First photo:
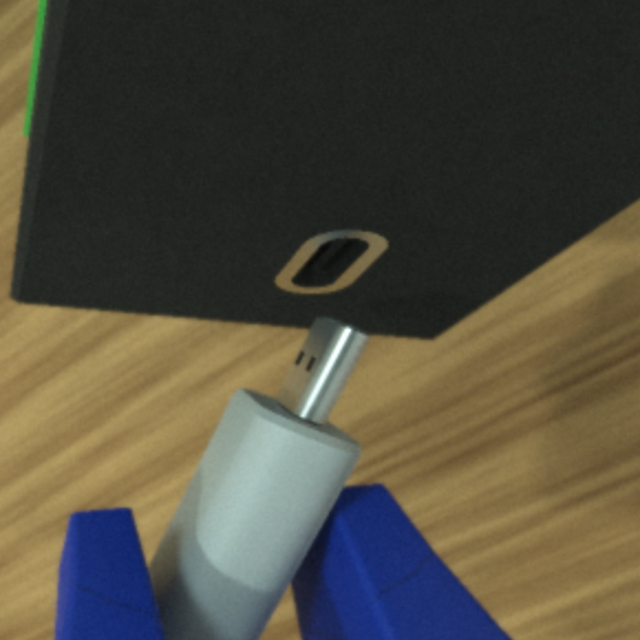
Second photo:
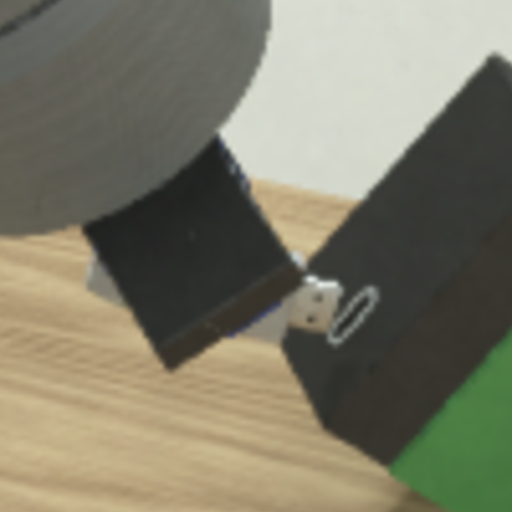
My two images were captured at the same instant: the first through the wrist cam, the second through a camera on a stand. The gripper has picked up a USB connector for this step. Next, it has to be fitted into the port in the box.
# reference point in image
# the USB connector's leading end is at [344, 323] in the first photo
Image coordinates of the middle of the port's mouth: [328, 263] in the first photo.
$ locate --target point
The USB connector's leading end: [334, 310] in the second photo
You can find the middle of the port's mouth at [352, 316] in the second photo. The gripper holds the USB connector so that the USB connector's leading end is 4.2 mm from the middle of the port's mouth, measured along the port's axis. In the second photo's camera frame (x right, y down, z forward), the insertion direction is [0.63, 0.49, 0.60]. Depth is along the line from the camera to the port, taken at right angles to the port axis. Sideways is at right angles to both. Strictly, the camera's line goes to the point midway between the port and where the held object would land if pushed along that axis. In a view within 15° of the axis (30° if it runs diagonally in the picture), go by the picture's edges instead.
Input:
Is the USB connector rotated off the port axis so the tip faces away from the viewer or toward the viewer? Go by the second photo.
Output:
Toward
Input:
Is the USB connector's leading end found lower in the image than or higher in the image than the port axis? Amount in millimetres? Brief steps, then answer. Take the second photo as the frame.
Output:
Tip at [334, 310], port at [352, 316]
Gap along the axis ≈ 4.2 mm
Pushed straight in, it lands at [354, 322]
Its miss has a component of 4.8 px toward the bottom of the picture
Scale that way ≈ 6.36 px/mm
Offset = 4.8 / 6.36 = 0.8 mm
Final answer: Lower, 0.8 mm
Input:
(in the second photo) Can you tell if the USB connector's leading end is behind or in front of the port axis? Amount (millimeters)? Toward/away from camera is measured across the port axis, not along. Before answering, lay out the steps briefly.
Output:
The second photo: tip at [334, 310], port at [352, 316]
The first photo: tip at [344, 323], port at [328, 263]
Let g be the gap along the axis, d the offset away from the second photo's camera, and s the offset downward in the second photo
s ≈ 0.8 mm
In the second photo it looks 2.8 mm out along the axis: 0.85 g + 0.52 d = 2.8
In the first photo it looks 1.4 mm across the axis (right is positive): -1.0 d - 0.03 s = 1.4
Solving: g = 4.2 mm, d = -1.4 mm
Final answer: In front, 1.4 mm
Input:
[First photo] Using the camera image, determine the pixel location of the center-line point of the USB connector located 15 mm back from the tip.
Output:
[246, 510]
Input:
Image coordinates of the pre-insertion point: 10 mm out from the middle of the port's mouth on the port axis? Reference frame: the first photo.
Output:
[315, 399]
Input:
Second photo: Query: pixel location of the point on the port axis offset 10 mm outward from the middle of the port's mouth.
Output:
[306, 286]
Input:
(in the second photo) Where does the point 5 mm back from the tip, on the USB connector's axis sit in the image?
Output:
[304, 303]
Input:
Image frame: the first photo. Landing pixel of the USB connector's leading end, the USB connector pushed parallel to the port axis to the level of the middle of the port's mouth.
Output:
[349, 267]
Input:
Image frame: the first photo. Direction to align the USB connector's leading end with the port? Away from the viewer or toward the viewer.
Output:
Toward
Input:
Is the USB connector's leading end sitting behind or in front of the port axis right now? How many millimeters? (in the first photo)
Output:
Behind, 0.8 mm
